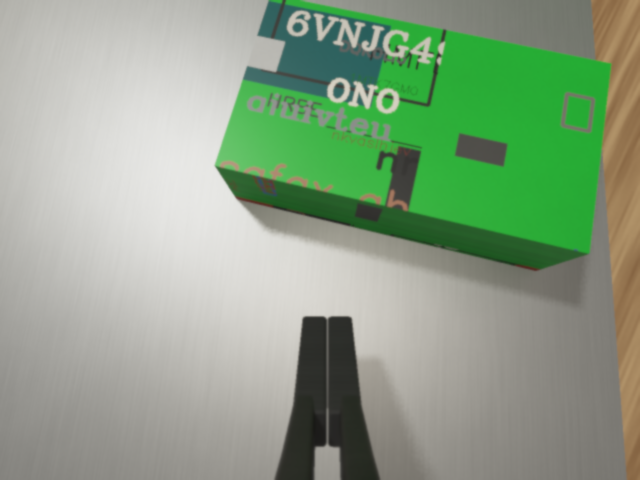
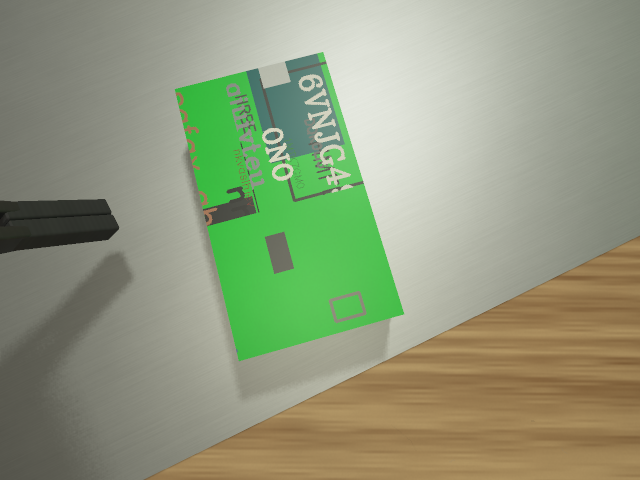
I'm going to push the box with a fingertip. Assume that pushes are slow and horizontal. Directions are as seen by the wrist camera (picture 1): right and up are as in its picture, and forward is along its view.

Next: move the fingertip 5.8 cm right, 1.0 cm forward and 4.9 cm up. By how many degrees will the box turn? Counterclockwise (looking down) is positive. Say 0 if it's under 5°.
27
